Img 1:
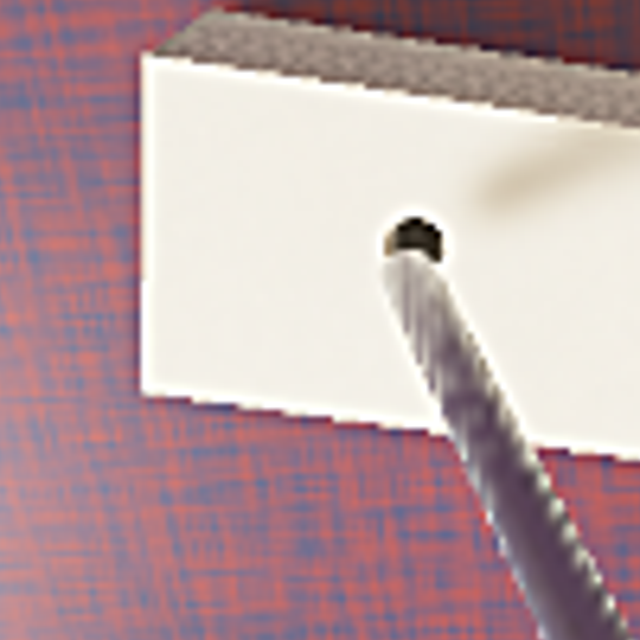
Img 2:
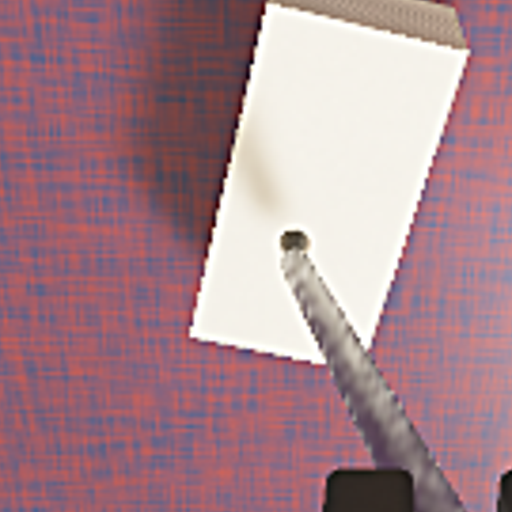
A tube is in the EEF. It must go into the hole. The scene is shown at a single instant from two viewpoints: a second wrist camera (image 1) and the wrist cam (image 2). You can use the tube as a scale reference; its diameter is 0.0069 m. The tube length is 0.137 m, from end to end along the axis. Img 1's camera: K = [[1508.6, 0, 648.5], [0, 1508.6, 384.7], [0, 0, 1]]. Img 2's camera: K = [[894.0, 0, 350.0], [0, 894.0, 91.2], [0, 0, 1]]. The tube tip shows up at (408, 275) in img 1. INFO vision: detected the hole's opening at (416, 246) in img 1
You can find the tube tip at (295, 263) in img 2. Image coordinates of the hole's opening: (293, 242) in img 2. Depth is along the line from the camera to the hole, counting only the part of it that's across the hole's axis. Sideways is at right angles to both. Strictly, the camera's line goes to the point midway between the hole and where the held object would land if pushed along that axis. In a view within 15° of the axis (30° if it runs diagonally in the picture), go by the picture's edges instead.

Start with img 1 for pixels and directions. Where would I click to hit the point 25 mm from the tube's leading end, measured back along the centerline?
(462, 385)
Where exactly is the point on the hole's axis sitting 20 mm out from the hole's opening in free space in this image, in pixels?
(391, 303)
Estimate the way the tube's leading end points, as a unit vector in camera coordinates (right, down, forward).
[-0.36, -0.53, 0.77]
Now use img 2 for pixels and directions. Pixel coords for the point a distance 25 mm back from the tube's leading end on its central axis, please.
(312, 295)
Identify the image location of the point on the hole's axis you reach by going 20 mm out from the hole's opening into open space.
(288, 294)
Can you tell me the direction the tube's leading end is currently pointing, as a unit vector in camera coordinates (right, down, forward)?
[-0.20, -0.07, 0.98]
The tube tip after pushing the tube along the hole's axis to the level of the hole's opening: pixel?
(297, 242)
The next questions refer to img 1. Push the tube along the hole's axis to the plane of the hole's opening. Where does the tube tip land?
(417, 251)
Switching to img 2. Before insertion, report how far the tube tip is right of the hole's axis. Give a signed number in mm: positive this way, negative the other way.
0.7
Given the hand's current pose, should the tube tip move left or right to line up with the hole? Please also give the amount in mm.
0.7 mm left
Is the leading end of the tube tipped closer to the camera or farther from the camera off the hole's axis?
farther
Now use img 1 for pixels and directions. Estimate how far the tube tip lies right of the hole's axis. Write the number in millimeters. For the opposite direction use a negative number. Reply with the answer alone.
0.5
